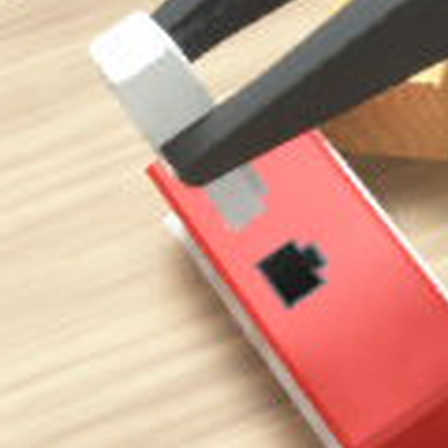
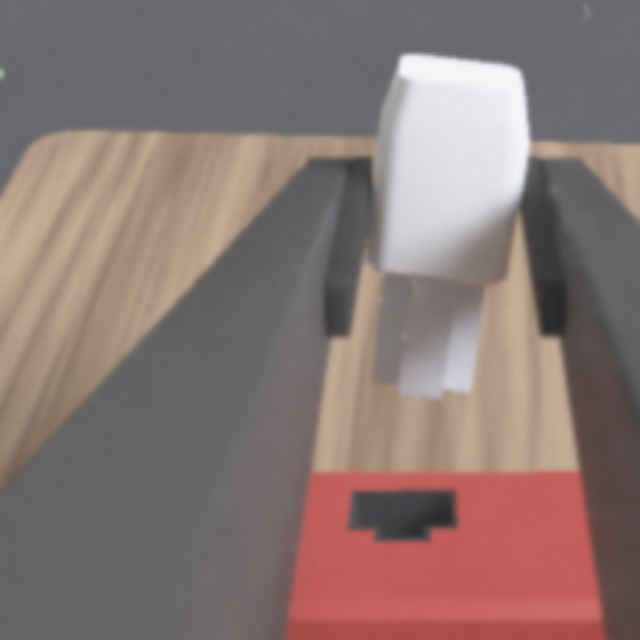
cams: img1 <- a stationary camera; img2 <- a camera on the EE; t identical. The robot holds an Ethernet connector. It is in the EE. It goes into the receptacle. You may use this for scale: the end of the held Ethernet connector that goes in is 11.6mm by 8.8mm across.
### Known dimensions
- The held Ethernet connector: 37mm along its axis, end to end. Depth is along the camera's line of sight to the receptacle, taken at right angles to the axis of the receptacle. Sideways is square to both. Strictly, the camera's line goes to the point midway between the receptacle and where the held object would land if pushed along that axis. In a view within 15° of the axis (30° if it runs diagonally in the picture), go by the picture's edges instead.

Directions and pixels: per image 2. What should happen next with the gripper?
Swing the Ethernet connector's rear end 7° to the left, pivoting on its tip. Shift the Ethernet connector 2.3 mm to the left and 0.8 mm toward the viewer. Then push it straight in.
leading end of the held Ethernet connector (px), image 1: [237, 204]
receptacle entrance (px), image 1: [290, 273]
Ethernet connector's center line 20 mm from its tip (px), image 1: [180, 121]
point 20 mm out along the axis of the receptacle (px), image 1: [242, 202]
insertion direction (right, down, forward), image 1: [0.31, 0.58, 0.75]
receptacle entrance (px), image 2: [403, 509]
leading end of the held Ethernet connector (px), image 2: [420, 374]
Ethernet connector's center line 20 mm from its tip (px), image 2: [441, 218]
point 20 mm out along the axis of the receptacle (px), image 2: [401, 365]
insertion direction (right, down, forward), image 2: [0.00, 0.94, 0.34]
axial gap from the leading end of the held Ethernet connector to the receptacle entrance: 18.2 mm
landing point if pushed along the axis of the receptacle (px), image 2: [421, 505]
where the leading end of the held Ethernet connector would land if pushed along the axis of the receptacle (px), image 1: [279, 268]
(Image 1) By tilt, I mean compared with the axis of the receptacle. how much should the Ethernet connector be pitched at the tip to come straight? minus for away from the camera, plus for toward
-7°
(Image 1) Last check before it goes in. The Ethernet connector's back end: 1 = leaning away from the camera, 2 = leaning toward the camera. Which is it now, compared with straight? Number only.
1
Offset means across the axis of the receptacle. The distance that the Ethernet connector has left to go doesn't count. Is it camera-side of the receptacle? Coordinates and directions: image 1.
No.
